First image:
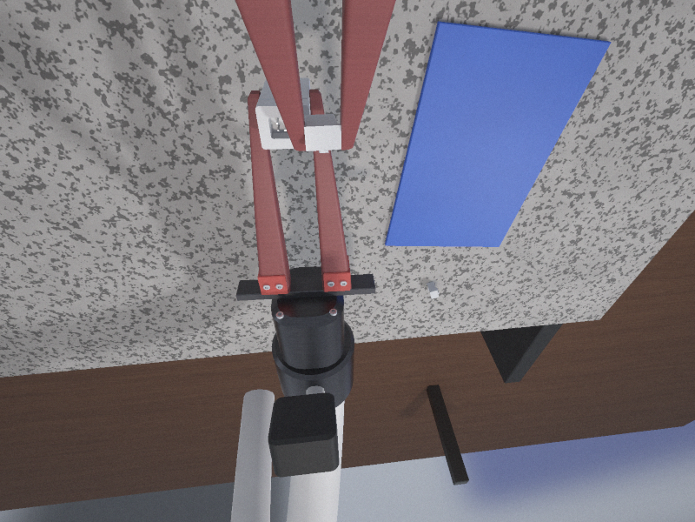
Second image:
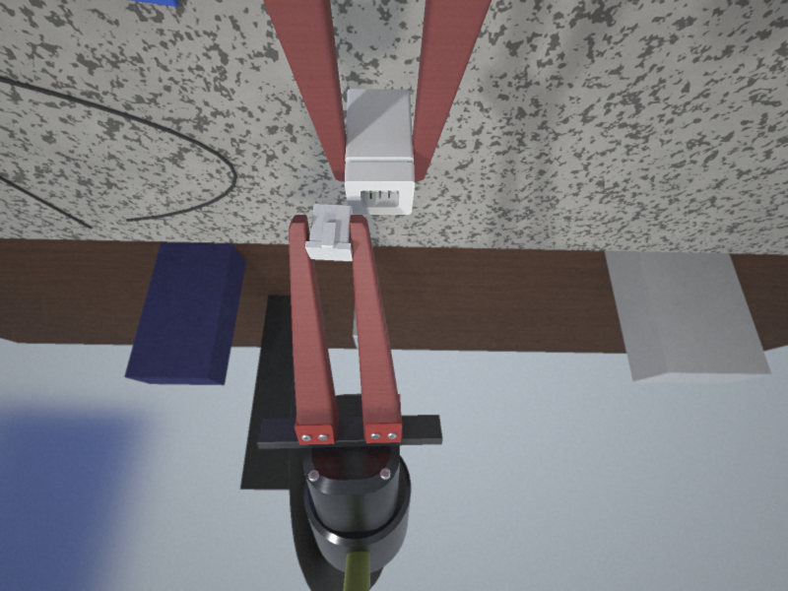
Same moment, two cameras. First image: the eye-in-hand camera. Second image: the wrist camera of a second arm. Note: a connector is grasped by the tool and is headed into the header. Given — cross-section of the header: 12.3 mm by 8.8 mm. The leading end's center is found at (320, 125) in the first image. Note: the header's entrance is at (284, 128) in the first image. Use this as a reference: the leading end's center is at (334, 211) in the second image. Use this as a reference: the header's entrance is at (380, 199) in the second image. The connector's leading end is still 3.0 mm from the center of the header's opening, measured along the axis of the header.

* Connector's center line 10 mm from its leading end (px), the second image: (331, 239)
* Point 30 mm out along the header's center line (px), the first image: (279, 162)
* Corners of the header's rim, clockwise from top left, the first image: (268, 117), (298, 117), (300, 138), (271, 139)
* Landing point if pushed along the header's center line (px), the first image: (320, 122)

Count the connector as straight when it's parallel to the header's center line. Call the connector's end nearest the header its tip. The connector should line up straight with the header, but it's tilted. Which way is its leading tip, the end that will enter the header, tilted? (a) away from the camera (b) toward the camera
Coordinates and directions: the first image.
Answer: a

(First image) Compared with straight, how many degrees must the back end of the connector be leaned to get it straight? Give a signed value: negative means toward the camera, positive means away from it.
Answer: +4°
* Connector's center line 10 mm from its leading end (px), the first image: (322, 133)

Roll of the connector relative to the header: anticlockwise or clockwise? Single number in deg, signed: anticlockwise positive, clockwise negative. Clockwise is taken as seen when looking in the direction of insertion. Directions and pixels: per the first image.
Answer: 0
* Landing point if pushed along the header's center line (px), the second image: (334, 203)

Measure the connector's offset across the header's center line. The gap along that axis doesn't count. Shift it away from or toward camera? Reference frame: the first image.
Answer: Away

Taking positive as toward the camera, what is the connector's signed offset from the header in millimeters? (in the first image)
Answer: +4 mm

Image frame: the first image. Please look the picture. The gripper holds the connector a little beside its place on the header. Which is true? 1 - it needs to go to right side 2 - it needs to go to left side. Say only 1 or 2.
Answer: 2

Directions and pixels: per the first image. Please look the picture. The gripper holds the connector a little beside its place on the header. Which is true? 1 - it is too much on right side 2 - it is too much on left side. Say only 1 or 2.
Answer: 1

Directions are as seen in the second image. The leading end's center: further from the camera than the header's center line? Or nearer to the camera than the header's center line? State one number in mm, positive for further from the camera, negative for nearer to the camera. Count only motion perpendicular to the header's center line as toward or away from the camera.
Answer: 3
